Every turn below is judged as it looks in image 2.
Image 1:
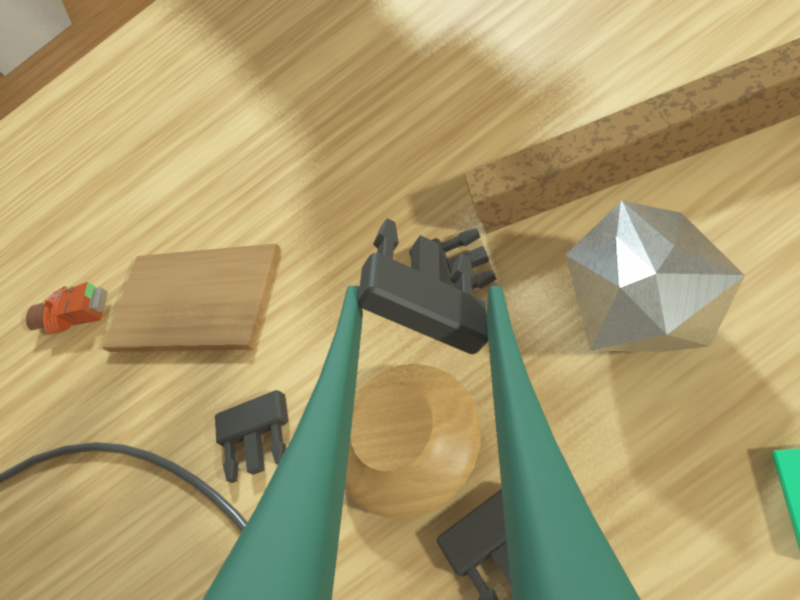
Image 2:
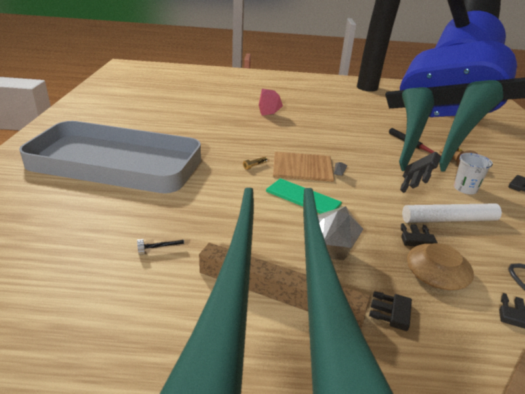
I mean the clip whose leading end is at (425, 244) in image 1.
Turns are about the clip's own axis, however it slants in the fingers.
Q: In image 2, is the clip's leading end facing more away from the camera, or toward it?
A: toward
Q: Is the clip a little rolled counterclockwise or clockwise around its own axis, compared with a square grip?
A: counterclockwise
